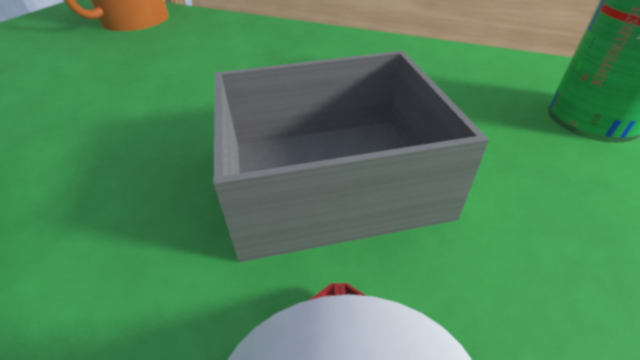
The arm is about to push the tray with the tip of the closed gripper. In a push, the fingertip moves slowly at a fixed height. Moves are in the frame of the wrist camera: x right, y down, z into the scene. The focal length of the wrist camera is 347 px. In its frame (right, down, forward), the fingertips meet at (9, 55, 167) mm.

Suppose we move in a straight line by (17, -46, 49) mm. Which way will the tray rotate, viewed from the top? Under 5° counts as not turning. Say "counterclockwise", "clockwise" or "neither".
counterclockwise

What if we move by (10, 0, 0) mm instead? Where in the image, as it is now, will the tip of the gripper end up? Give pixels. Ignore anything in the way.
(359, 293)

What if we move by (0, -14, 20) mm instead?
(337, 255)

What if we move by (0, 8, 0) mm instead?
(339, 310)

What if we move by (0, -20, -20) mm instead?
(341, 261)

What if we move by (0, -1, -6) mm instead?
(340, 296)
